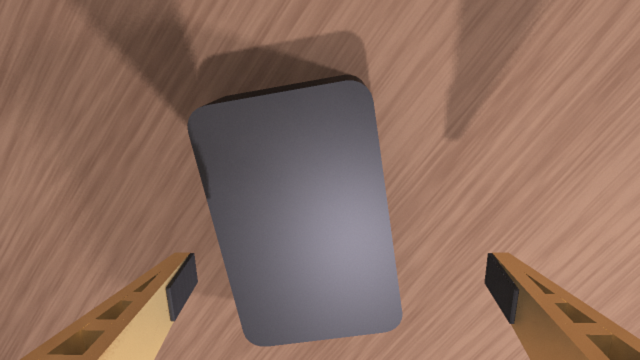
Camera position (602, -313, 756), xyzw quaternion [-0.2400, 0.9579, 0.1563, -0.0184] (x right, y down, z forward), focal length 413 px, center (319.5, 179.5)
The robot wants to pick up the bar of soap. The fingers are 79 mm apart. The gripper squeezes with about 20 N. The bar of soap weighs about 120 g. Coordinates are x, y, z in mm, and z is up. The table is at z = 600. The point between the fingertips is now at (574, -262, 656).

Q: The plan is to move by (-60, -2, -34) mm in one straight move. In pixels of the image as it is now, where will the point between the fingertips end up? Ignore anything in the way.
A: (484, 287)

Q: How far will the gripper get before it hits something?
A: About 58 mm
